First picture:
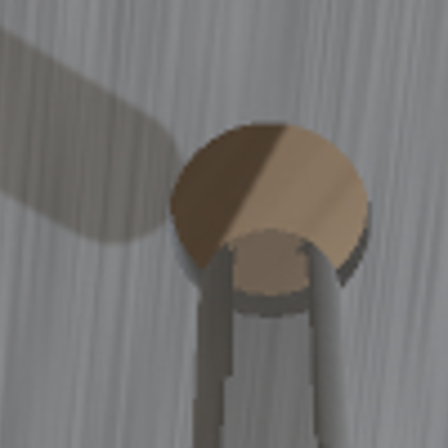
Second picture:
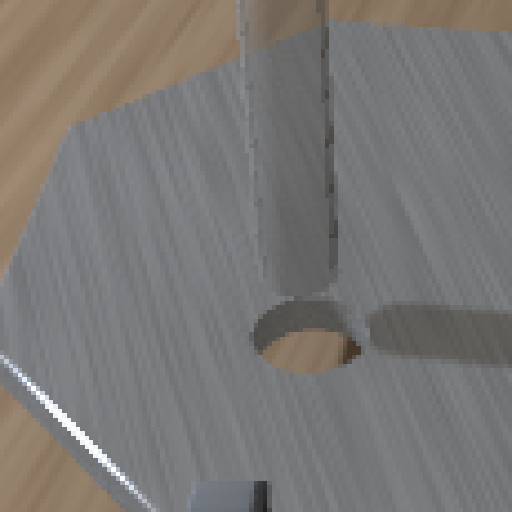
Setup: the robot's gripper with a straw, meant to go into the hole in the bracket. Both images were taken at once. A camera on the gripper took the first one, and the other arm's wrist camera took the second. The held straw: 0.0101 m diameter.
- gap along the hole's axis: 7.4 mm

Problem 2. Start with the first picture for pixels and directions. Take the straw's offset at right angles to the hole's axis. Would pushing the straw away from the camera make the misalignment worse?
Yes

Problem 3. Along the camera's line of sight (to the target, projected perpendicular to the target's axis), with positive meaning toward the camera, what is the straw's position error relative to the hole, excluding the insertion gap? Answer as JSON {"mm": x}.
{"mm": -3.4}
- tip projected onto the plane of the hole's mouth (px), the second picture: (301,318)
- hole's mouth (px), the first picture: (269,221)
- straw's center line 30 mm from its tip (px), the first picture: (271,445)
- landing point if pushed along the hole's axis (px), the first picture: (269,266)
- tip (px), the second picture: (298,271)
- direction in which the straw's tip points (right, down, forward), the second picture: [-0.02, 0.75, 0.67]
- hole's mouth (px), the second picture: (310,334)
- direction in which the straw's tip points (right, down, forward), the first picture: [-0.01, -0.41, 0.91]
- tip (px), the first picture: (269,297)
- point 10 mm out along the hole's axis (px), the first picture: (269,263)
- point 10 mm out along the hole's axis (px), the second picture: (306,270)
